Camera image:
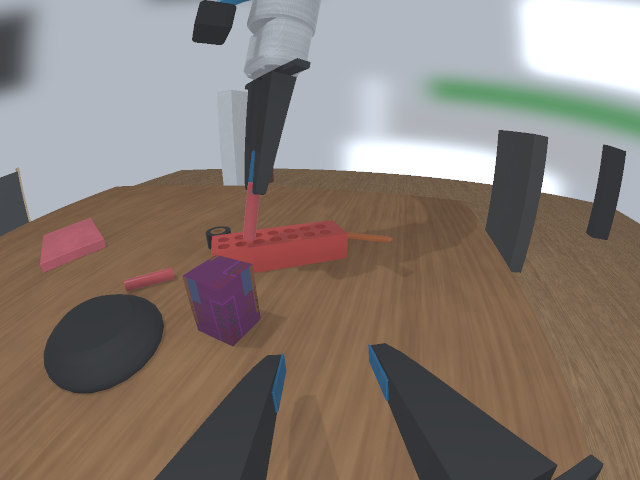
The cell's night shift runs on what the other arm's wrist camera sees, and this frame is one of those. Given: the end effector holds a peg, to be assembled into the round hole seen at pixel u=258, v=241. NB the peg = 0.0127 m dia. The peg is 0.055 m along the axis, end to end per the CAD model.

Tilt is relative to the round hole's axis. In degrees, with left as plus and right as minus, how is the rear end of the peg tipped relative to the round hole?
-11°
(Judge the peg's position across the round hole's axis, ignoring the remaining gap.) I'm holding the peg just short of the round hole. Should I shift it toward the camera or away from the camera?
I should shift it away from the camera.
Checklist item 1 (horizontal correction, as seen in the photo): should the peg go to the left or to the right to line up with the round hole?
Right
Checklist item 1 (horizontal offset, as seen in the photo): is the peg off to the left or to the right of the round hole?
Left
